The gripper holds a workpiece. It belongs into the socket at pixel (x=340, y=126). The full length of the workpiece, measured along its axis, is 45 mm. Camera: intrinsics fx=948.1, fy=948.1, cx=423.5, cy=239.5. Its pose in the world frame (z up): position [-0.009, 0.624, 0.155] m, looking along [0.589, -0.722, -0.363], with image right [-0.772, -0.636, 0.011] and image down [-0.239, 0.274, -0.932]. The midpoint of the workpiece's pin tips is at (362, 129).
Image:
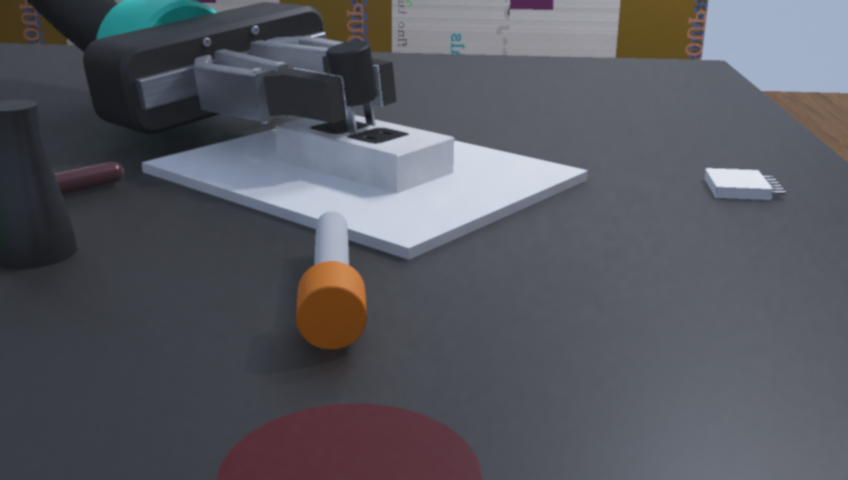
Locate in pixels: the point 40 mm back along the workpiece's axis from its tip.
(349, 55)
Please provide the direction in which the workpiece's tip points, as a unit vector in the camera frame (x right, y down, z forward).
[0.14, 0.89, 0.44]
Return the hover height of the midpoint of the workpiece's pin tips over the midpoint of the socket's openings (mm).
1.4 mm
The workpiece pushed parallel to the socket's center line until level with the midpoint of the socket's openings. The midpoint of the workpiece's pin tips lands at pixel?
(362, 131)
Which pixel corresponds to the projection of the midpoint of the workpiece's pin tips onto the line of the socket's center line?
(340, 123)
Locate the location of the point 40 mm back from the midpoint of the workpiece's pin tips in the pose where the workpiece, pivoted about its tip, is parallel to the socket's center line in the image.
(361, 53)
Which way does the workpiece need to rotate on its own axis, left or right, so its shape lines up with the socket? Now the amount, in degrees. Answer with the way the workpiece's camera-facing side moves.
right, 6.7°
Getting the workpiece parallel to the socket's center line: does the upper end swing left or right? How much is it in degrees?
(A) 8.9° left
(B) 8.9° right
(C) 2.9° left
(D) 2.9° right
B
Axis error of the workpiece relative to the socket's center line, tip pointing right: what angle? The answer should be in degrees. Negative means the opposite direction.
8.9
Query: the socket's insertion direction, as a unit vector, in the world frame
[0.00, 0.00, -1.00]
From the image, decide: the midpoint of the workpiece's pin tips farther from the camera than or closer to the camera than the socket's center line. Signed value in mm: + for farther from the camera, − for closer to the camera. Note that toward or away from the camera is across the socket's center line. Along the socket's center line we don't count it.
-12.1
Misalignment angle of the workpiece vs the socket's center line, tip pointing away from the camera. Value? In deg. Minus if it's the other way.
4.4
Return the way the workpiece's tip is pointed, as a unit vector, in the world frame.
[-0.06, -0.16, -0.98]
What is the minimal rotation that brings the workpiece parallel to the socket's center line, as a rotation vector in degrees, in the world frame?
[9, -3, 0]
